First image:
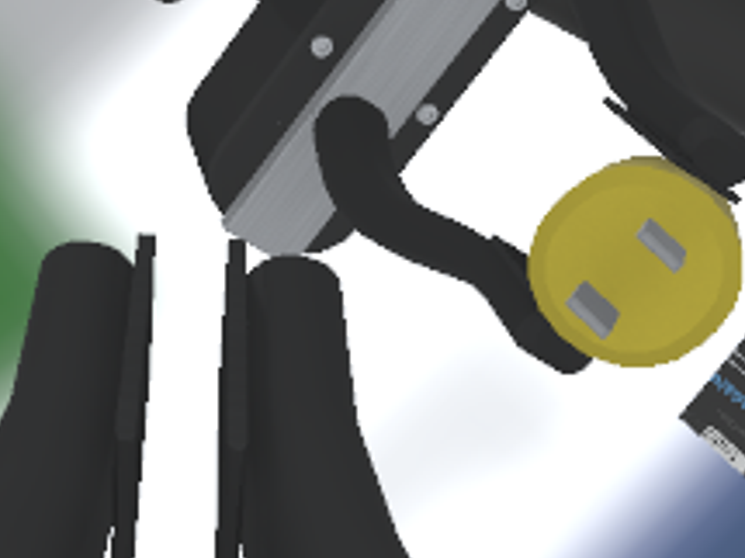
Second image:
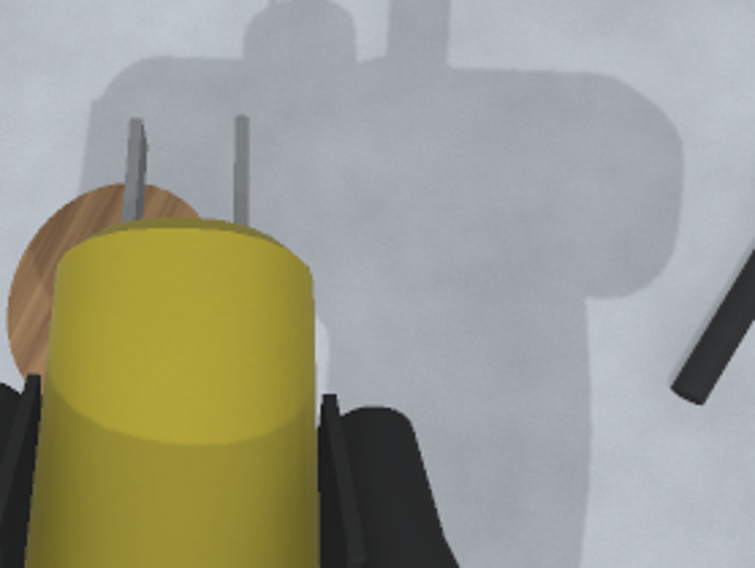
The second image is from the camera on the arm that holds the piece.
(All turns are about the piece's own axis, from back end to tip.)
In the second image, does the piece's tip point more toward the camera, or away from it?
away
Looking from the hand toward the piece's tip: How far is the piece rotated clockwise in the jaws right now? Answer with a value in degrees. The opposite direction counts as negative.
-5.7
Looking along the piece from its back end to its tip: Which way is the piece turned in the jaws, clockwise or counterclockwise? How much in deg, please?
counterclockwise, 5.7°
